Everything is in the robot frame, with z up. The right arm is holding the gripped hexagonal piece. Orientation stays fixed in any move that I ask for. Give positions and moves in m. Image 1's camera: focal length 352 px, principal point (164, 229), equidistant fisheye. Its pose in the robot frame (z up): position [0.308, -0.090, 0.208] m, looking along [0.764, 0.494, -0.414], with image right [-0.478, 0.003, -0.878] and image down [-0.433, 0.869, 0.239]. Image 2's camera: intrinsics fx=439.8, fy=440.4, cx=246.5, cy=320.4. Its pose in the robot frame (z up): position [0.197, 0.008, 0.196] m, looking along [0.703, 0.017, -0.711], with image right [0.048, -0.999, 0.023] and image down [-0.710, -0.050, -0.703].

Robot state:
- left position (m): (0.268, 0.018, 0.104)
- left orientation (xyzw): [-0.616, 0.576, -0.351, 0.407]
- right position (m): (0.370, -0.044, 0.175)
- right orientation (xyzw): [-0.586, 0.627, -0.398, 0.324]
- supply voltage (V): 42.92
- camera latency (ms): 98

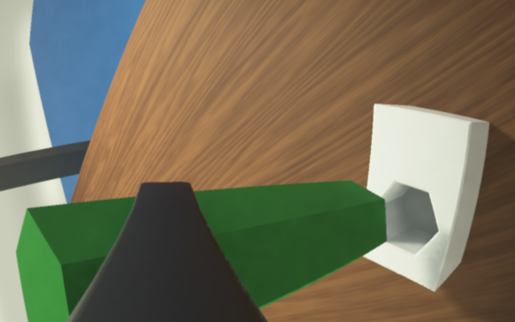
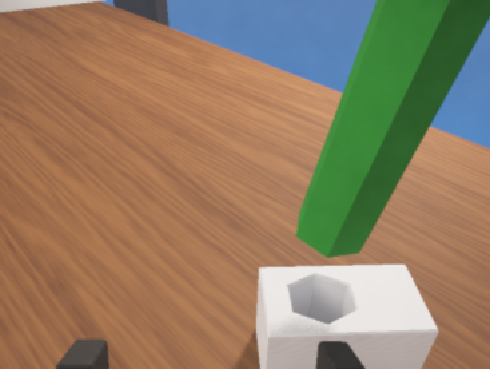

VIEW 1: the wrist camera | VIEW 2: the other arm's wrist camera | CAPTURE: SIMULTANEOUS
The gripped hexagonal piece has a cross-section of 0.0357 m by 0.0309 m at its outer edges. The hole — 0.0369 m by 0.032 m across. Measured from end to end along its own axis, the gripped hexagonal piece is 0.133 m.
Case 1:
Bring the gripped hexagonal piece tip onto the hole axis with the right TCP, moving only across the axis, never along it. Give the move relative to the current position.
(-0.013, 0.000, 0.000)

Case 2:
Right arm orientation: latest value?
[-0.586, 0.627, -0.398, 0.324]

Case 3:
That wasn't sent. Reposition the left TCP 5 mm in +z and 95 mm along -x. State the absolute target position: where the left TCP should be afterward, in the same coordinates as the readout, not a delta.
(0.173, 0.018, 0.109)
